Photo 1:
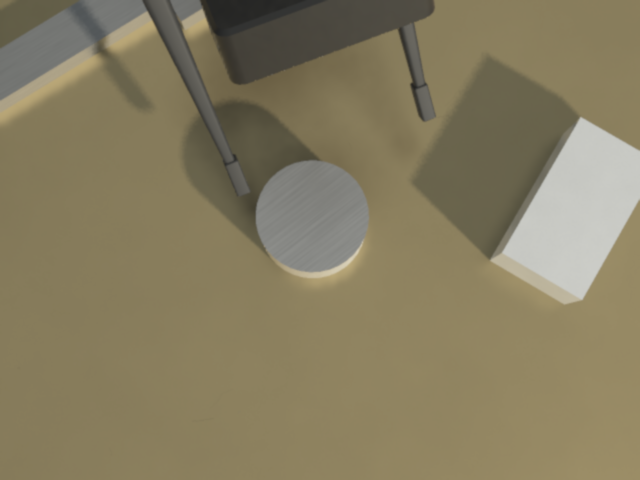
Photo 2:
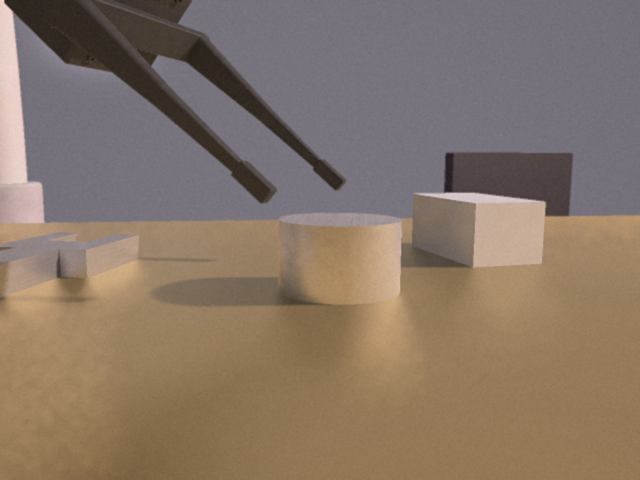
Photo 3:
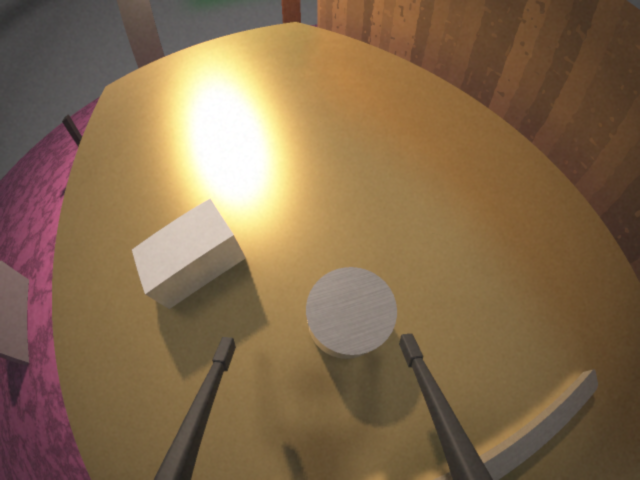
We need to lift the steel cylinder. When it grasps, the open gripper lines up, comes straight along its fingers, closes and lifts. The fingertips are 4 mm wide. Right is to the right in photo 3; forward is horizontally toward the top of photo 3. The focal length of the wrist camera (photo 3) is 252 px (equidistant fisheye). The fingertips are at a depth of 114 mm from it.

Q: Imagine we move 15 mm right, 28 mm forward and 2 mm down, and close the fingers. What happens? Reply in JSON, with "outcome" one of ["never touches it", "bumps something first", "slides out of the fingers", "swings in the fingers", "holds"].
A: {"outcome": "never touches it"}

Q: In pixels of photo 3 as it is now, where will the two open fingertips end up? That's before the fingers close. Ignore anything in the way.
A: (268, 293) and (418, 288)

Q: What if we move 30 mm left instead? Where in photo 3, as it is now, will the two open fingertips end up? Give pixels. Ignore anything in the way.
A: (183, 336) and (340, 342)

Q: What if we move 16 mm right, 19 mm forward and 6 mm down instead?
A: (270, 311) and (419, 305)

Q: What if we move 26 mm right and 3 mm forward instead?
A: (287, 340) and (445, 329)
